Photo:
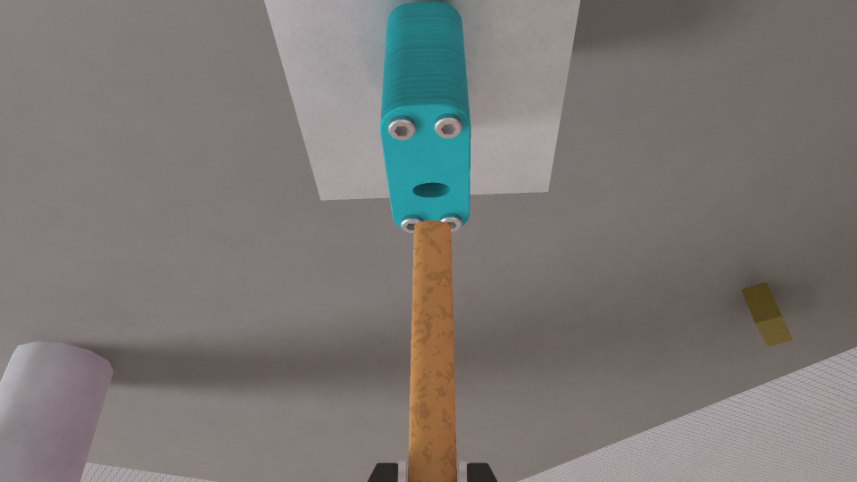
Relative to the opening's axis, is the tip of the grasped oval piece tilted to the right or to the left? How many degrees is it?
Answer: Right, 1°
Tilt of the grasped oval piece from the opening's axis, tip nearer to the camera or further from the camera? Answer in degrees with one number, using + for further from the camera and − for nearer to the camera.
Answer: -1
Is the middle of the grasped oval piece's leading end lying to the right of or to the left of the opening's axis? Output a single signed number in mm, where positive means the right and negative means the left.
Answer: 0.1
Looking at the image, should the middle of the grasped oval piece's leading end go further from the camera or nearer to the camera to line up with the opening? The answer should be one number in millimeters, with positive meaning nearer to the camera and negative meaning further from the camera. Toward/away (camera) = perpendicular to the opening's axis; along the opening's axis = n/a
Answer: -4.6
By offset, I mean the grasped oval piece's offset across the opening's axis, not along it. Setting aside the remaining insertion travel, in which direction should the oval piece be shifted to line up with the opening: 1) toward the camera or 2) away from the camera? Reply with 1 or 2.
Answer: 2
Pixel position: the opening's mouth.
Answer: [431, 190]
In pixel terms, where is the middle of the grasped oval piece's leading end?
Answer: [432, 226]
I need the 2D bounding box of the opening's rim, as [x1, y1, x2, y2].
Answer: [412, 182, 450, 197]
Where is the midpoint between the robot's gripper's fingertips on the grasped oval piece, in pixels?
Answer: [432, 478]
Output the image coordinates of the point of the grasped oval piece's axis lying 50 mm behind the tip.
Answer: [432, 437]
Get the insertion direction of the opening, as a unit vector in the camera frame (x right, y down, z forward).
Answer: [-0.01, -0.78, 0.62]
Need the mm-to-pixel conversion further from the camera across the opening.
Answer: 2.6
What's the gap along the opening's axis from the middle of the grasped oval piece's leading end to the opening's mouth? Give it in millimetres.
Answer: 16.0 mm
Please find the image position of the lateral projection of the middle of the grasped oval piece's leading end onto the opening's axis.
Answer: [432, 238]
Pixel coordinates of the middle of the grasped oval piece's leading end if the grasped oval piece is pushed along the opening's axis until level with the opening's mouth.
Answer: [431, 177]
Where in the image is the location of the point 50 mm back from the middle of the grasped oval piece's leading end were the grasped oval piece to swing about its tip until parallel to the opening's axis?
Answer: [436, 436]
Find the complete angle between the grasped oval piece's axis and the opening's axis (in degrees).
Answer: 1°
